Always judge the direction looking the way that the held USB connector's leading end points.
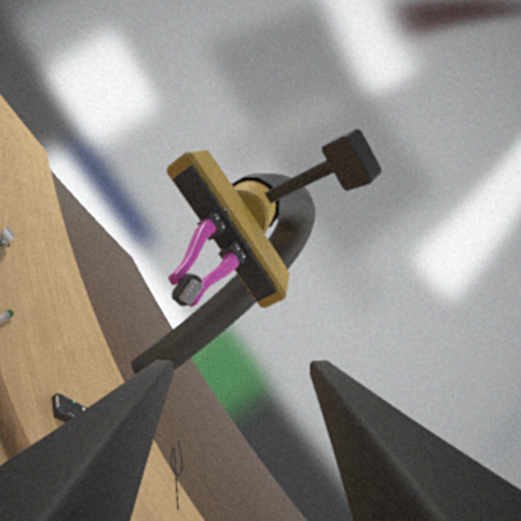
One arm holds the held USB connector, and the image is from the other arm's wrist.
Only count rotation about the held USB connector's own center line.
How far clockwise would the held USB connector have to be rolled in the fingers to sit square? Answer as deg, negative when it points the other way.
-18
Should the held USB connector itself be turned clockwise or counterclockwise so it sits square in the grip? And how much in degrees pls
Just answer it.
counterclockwise, 18°
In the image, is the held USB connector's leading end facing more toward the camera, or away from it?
toward
